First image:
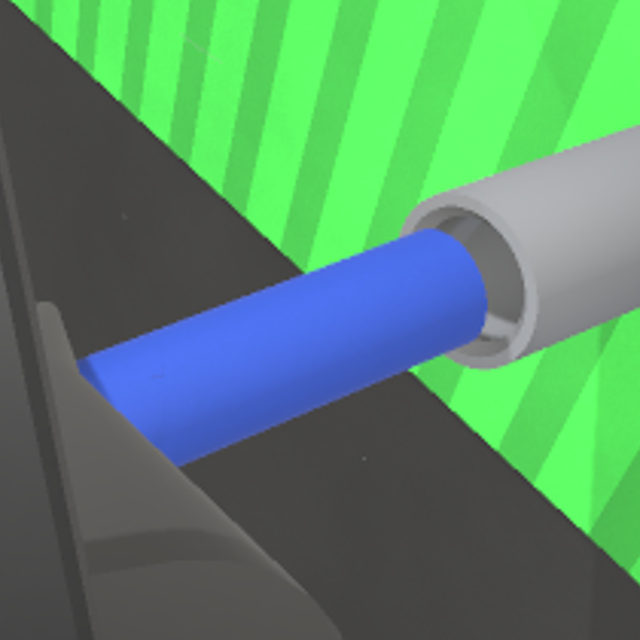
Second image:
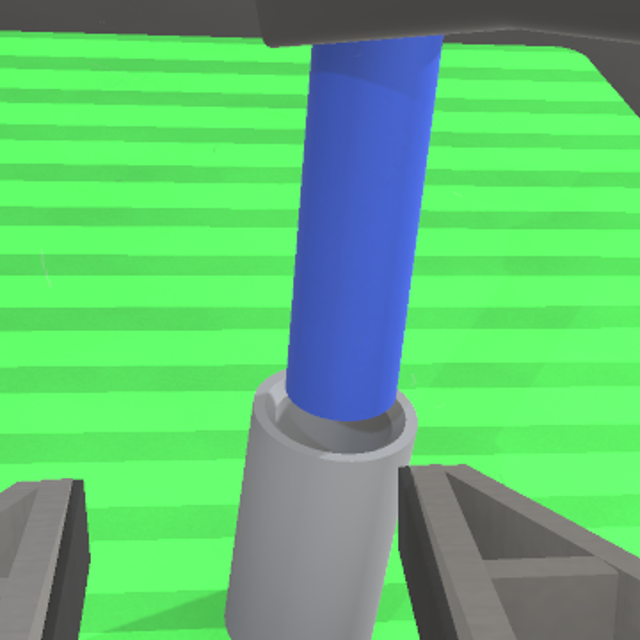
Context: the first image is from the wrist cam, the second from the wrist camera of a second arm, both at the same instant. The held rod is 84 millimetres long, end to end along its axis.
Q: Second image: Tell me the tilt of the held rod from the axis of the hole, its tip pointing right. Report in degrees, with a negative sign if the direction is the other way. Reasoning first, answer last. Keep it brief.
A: Tip at (340, 389)
50 mm back along its center line: (373, 75)
If it were straight, that would be at (395, 79)
The difference has a component of 22.3 px left
At about 7.58 px/mm, that's 22.3 / 7.58 = 2.9 mm
Its rear end leans asin(2.9 / 50) = 3° that way, so its tip points right
Answer: 3

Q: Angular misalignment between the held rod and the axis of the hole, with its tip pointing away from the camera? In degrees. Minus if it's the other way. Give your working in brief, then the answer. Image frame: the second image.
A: If it were straight, the held rod would be seen about 56° from end-on
It's seen about 57° from end-on
Its rear end leans 57 - 56 = 1° away from the camera, so its tip points towards the camera
Answer: -1
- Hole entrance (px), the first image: (462, 282)
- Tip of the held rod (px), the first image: (441, 287)
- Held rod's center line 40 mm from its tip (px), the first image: (196, 386)
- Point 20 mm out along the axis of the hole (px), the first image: (351, 325)
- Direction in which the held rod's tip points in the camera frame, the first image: [0.89, -0.33, 0.32]
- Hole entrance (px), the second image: (335, 410)
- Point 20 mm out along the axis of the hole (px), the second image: (354, 299)
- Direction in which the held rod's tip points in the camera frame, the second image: [-0.03, 0.81, 0.59]
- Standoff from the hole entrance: 3.9 mm
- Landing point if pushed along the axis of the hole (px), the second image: (337, 409)
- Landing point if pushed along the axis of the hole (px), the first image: (461, 279)
